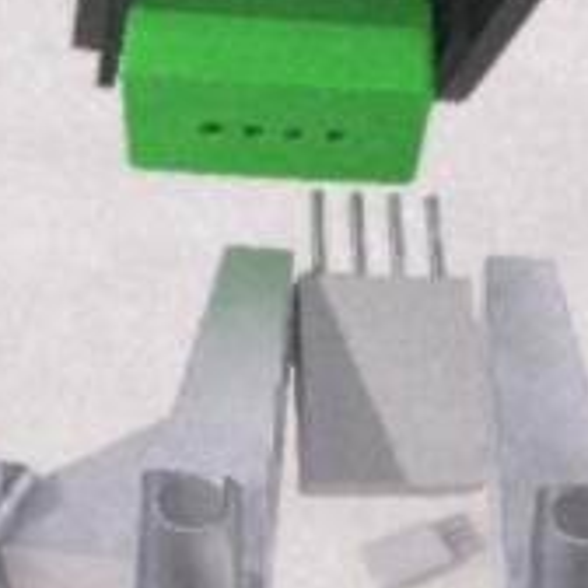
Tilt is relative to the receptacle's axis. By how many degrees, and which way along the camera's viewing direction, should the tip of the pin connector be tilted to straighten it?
5° away from the camera
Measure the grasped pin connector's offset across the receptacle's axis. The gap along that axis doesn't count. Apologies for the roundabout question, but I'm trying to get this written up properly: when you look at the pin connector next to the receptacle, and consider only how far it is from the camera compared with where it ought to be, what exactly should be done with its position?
Move it closer to the camera
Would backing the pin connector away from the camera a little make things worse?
Yes
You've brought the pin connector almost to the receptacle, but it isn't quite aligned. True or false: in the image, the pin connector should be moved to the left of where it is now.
True
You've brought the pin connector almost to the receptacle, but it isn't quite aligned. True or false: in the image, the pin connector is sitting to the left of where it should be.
False
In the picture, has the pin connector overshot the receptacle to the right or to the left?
It has overshot to the right.
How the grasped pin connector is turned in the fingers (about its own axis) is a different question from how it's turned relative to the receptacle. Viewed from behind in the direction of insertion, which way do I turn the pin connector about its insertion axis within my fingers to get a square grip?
Anticlockwise
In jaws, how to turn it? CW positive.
-11°
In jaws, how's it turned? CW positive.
+11°
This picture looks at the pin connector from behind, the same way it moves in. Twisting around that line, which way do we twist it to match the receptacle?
Counterclockwise.
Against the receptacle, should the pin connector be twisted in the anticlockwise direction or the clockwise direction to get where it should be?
anticlockwise
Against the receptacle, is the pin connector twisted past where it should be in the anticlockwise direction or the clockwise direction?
clockwise
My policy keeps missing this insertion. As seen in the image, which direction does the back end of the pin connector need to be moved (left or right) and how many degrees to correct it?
Left, 3 degrees
